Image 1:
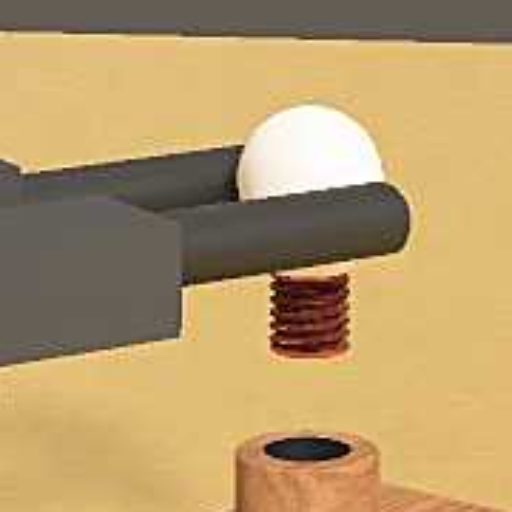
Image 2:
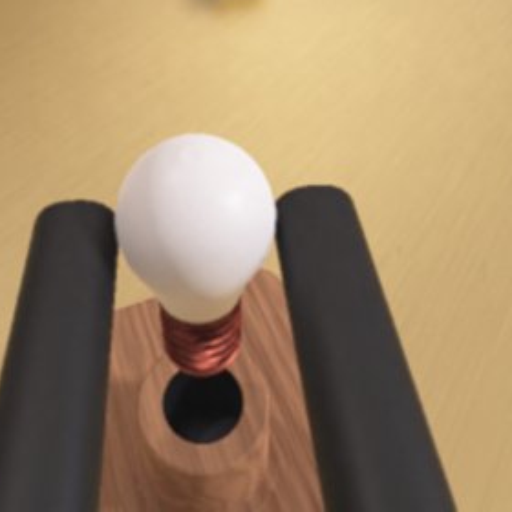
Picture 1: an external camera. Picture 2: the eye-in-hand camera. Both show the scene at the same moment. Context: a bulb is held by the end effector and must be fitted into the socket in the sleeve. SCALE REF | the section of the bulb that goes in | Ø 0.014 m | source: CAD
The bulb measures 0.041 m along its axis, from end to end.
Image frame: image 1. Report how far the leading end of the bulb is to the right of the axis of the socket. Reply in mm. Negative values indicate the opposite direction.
0
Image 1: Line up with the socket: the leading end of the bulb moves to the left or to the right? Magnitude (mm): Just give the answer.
0 mm
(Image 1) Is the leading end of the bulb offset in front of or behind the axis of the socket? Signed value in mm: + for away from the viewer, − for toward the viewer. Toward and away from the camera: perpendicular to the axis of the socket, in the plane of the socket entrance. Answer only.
0
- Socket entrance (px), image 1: (307, 449)
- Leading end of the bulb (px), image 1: (309, 349)
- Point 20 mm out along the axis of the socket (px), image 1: (307, 334)
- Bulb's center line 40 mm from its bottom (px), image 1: (310, 116)
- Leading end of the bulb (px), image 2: (202, 339)
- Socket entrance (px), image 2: (202, 400)
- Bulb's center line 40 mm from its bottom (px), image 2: (192, 162)
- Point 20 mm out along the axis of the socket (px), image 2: (198, 330)
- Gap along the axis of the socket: 18 mm
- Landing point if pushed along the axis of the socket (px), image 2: (205, 400)
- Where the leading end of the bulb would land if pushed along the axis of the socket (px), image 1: (309, 450)
